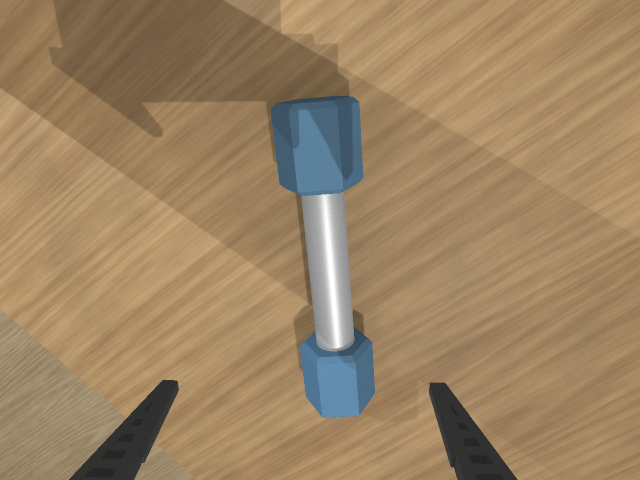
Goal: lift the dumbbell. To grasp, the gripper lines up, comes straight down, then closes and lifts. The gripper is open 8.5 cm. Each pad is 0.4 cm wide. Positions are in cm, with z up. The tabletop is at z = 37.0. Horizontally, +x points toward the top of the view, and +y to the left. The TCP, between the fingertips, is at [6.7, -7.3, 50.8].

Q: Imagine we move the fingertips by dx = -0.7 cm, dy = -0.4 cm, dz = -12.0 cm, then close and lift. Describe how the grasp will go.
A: It's held firmly, and lifts cleanly.
